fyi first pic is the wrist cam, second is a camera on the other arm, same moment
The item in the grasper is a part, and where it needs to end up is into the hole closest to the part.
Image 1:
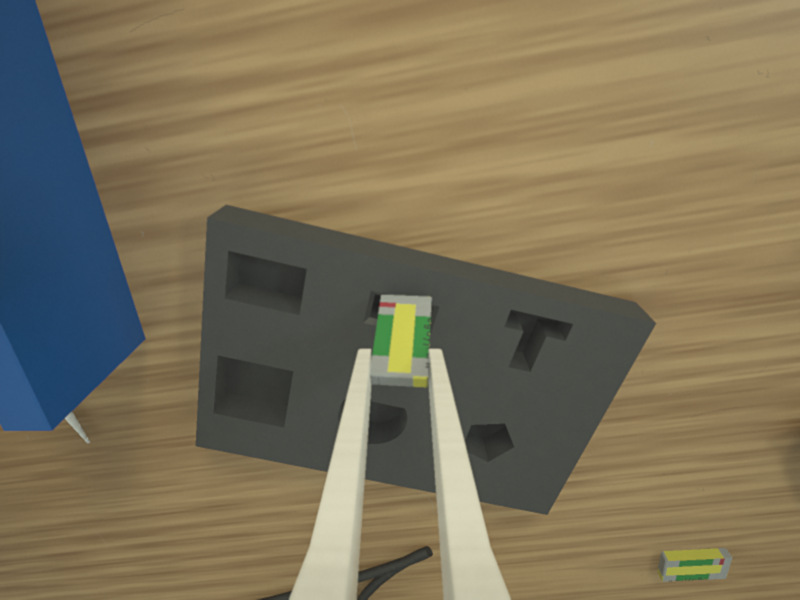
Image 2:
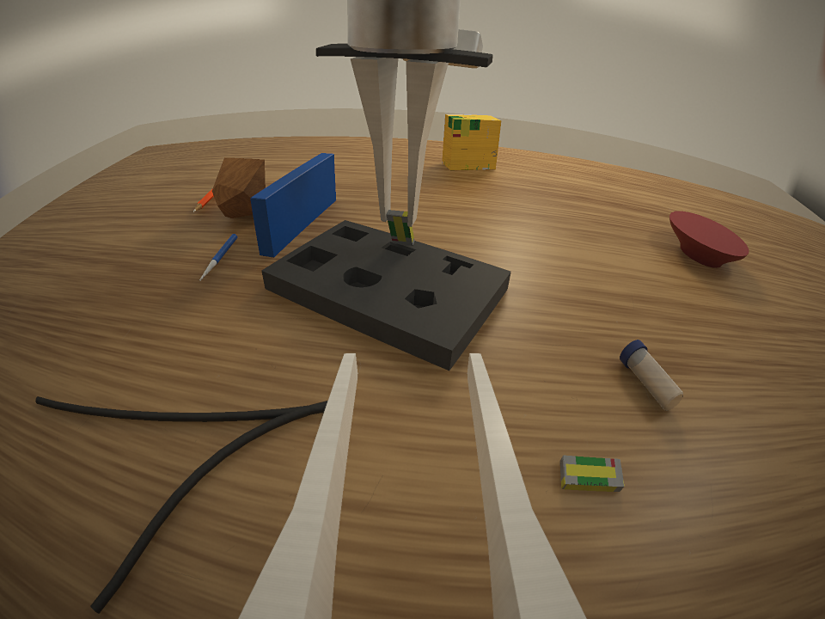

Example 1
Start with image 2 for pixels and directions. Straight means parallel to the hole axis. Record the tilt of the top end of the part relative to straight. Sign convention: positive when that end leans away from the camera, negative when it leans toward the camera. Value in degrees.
-19°
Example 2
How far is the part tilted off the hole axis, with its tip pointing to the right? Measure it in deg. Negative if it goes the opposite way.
+9
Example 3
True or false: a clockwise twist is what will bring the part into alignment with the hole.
True
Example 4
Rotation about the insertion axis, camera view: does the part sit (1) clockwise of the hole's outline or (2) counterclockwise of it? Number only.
2
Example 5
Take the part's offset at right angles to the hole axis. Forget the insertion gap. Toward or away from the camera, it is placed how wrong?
Too far away from the camera
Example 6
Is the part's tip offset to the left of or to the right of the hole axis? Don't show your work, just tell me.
right
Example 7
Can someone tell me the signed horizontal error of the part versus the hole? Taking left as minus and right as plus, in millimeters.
+4 mm
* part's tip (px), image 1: (406, 300)
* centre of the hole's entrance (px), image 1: (400, 314)
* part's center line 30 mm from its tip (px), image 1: (399, 373)
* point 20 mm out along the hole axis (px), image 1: (399, 344)
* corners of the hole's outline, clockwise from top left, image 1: (374, 296), (433, 309), (426, 332), (369, 319)
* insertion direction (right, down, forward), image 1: [0.03, -0.44, 0.90]
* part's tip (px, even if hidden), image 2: (403, 242)
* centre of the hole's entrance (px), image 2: (398, 248)
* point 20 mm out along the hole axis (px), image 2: (399, 226)
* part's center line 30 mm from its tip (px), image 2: (398, 215)
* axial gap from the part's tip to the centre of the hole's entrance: 2 mm
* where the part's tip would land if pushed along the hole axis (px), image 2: (403, 245)
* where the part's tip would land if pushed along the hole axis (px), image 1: (406, 297)
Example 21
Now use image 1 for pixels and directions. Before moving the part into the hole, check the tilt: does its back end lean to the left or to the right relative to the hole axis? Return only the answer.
left
